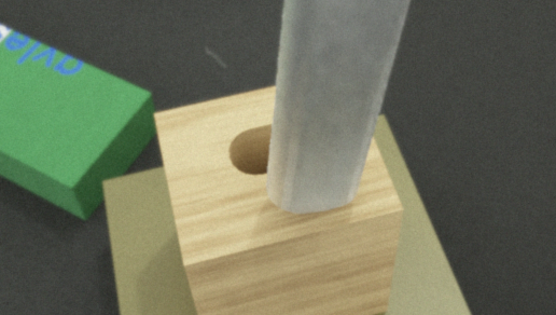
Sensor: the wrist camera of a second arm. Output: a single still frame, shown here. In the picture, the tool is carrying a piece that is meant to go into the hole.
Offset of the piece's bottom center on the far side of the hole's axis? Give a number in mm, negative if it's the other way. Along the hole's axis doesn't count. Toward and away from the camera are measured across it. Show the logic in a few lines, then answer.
Bottom at (310, 198), hole at (274, 146)
Gap along the axis ≈ 0.6 mm
Pushed straight in, it lands at (310, 200)
Its miss has a component of 55.0 px nearer to the camera
Scale that way ≈ 5.27 px/mm
Offset = 55.0 / 5.27 = 10.4 mm
So: -10.4

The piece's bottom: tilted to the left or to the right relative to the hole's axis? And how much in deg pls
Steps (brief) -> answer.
Bottom at (310, 198)
30 mm back along its center line: (332, 80)
If it were straight, that would be at (308, 76)
The difference has a component of 23.3 px to the right
At about 7.82 px/mm, that's 23.3 / 7.82 = 3.0 mm
Its rear end leans asin(3.0 / 30) = 6° that way, so its bottom points to the left
So: left, 6°

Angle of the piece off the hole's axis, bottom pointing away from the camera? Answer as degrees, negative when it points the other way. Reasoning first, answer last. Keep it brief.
Bottom at (310, 198)
30 mm back along its center line: (332, 80)
If it were straight, that would be at (308, 76)
The difference has a component of 4.5 px nearer to the camera
At about 6.07 px/mm, that's 4.5 / 6.07 = 0.7 mm
Its rear end leans asin(0.7 / 30) = 1° that way, so its bottom points further from the camera
So: 1

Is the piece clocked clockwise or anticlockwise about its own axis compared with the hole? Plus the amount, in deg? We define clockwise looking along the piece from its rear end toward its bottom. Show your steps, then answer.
Across its bottom, its midline runs from (283, 201) to (336, 195)
Matched to the hole, that would run from (284, 203) to (335, 193)
So it's rolled about 5° clockwise
So: clockwise, 5°
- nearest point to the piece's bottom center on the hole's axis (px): (274, 144)
